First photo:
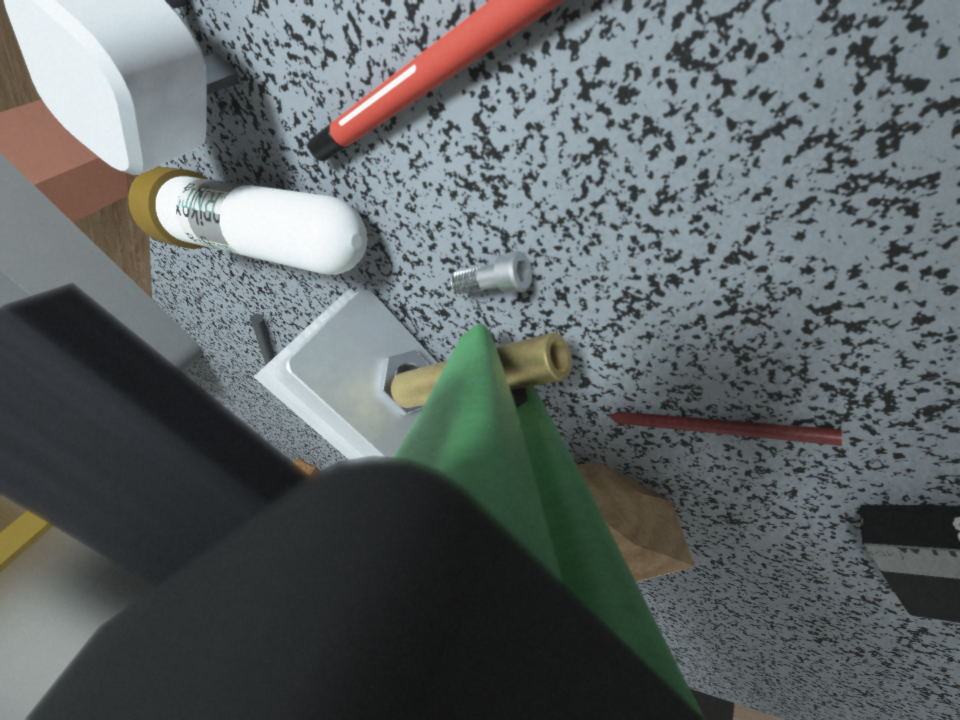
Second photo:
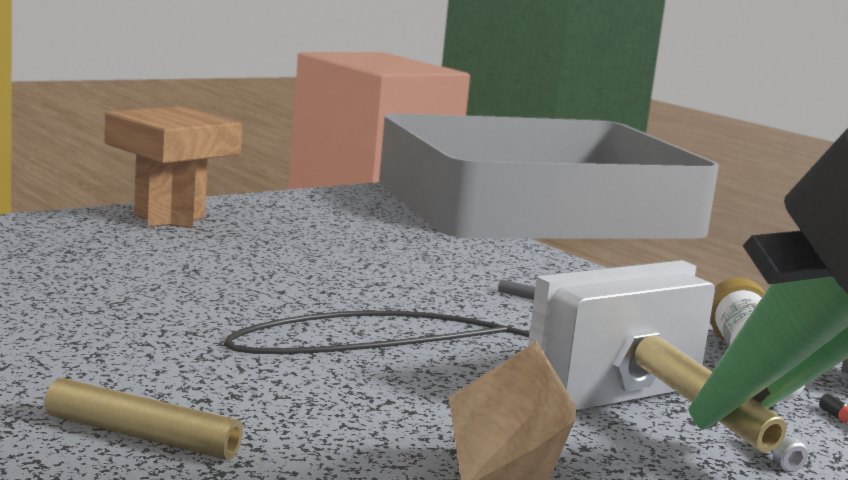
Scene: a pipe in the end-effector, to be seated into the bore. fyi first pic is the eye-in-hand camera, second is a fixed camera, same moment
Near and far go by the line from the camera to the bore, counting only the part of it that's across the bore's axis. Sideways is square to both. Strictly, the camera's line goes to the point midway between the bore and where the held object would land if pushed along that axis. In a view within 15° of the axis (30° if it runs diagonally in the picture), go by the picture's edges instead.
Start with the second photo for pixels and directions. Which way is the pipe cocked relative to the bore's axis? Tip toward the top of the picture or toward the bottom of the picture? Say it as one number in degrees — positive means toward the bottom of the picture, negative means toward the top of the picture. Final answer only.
-5.8
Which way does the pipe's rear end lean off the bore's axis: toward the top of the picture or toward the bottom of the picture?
Down
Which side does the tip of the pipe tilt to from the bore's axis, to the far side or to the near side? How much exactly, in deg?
3.0° to the far side
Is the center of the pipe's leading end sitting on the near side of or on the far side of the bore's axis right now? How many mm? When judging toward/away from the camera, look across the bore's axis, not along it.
2 mm to the near side
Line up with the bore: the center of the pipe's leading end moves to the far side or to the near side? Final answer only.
Far side
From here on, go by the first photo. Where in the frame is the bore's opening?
(411, 381)
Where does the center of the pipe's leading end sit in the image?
(405, 390)
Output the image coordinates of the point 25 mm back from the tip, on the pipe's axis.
(447, 380)
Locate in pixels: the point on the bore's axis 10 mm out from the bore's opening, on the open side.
(424, 376)
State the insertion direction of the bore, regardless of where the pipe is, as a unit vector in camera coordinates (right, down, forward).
[-0.64, 0.20, 0.74]
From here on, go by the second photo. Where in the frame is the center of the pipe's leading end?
(649, 351)
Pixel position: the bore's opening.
(643, 362)
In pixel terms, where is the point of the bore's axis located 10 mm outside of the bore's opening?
(659, 371)
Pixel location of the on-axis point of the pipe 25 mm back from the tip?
(687, 377)
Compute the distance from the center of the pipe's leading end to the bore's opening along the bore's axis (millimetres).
2
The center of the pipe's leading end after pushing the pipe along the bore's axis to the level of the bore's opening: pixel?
(645, 349)
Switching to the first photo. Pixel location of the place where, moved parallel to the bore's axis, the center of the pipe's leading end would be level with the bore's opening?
(403, 390)
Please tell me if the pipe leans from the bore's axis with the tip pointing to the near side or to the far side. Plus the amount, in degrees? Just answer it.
6.0° to the near side
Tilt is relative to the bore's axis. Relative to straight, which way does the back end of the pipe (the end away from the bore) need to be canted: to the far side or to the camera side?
Camera side
